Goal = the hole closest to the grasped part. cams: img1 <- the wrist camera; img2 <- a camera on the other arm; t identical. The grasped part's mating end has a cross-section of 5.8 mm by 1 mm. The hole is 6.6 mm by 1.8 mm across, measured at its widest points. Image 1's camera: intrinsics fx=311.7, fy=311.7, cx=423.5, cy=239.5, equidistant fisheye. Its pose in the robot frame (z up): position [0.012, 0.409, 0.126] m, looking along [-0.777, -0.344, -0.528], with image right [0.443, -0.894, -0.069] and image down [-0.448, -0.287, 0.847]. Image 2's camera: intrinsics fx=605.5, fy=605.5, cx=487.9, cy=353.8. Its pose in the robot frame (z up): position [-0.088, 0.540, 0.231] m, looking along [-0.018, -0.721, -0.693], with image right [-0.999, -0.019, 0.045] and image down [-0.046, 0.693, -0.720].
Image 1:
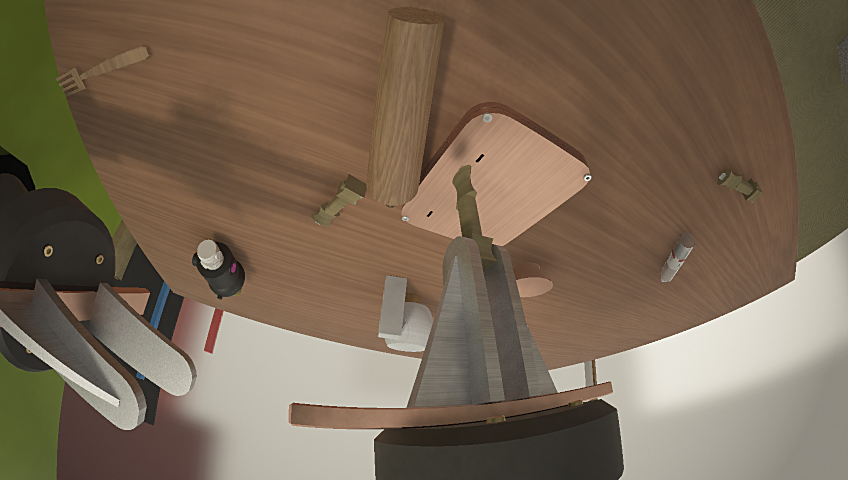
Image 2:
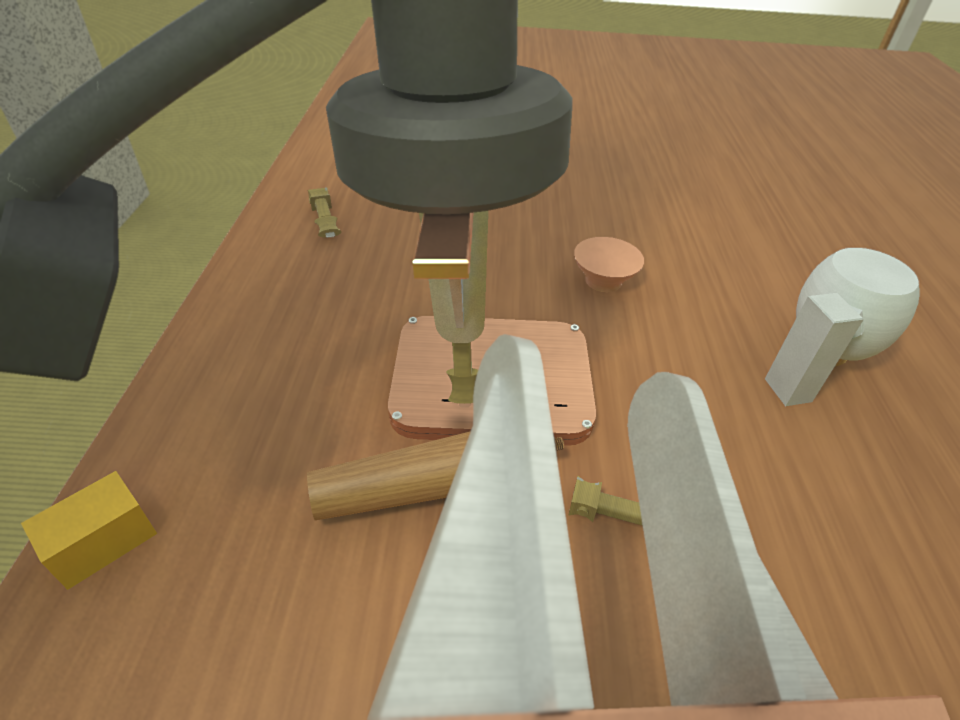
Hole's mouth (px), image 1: (479, 158)
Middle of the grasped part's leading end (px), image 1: (460, 168)
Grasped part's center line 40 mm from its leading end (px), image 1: (471, 233)
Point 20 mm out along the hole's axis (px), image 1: (481, 187)
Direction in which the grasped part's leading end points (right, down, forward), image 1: [-0.05, -0.84, 0.54]
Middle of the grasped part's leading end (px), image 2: (464, 407)
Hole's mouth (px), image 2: (448, 400)
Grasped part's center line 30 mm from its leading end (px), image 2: (462, 357)
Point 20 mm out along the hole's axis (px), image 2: (448, 371)
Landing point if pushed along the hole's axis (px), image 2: (464, 411)
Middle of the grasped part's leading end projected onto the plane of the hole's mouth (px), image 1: (460, 163)
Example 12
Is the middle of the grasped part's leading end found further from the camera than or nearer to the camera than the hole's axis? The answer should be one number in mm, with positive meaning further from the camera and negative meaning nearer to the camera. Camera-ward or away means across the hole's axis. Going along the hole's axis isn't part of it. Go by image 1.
+3
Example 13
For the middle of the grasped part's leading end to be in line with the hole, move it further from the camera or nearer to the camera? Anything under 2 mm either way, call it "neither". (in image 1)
Nearer
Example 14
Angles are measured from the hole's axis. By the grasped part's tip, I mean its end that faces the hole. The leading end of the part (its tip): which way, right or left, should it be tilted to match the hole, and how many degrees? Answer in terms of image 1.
Right, 7°
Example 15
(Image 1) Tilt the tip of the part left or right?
Right
